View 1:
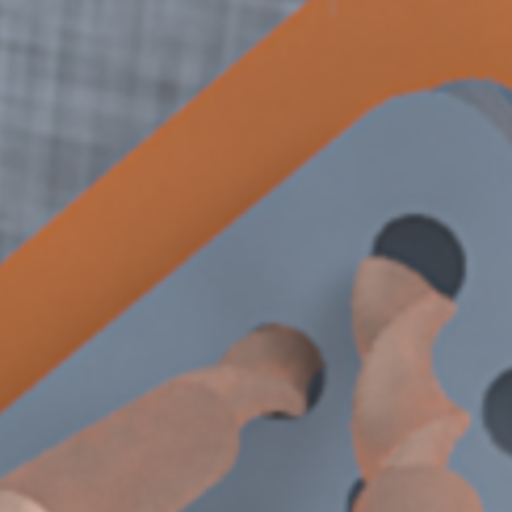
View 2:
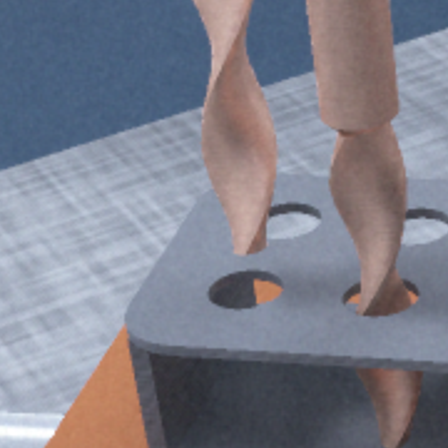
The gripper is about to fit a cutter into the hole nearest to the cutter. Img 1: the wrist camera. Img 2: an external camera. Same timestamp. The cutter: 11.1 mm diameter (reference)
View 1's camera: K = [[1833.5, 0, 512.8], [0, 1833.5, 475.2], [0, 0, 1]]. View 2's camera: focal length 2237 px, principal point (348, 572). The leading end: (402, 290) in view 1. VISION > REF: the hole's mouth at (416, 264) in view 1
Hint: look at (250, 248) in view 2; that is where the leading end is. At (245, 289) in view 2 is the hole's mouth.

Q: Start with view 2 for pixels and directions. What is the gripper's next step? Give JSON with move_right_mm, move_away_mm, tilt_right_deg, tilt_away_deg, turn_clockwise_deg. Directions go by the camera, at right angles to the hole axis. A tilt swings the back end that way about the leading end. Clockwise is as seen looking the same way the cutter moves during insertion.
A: {"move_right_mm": -1.6, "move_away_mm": -0.8, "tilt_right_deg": -2, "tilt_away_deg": -19, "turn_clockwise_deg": 0}
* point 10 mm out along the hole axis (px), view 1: (394, 279)
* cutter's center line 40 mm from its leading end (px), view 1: (413, 452)
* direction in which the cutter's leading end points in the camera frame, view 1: [-0.08, -0.45, 0.89]
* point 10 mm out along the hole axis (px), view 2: (236, 230)
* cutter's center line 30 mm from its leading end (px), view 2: (227, 41)
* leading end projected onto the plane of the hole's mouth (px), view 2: (255, 285)
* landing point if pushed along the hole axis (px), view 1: (416, 281)
